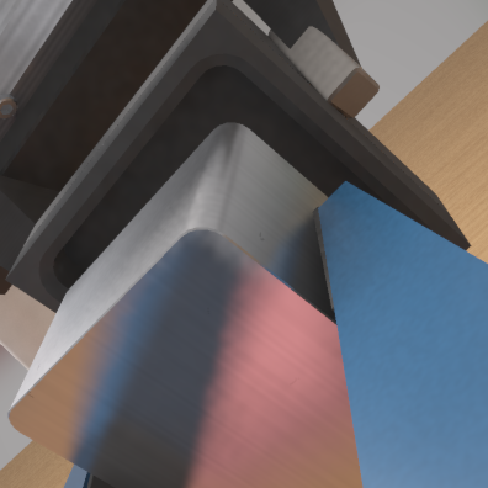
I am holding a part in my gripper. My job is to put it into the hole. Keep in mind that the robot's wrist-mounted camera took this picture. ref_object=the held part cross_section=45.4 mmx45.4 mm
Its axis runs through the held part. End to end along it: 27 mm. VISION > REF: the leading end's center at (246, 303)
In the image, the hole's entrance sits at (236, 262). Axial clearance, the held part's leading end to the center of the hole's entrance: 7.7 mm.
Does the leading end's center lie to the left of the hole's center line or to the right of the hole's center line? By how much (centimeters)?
Right, 0.14 cm

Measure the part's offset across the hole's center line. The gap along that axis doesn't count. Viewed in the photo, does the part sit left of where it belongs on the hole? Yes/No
No

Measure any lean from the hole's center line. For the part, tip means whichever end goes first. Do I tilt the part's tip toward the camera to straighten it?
No.

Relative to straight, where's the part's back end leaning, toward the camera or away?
It's leaning away from the camera.

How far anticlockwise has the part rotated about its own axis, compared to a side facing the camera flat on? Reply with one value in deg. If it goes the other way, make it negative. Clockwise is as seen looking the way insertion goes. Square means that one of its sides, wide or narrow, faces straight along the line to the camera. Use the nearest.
-34

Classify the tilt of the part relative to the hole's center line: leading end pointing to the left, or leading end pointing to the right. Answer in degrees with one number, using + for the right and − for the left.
7

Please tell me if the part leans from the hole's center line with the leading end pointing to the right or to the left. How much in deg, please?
Right, 7 deg

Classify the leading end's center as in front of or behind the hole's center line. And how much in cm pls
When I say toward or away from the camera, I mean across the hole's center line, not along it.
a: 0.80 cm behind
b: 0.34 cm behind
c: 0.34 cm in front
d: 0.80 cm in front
b
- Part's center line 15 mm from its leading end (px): (236, 365)
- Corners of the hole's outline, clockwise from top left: (219, 55), (434, 248), (249, 417), (40, 277)
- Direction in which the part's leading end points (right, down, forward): [0.10, -0.64, 0.76]
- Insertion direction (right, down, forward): [-0.02, -0.53, 0.84]
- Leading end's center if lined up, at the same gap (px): (237, 284)
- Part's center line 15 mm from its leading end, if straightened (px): (249, 354)
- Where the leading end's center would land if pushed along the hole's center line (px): (245, 280)
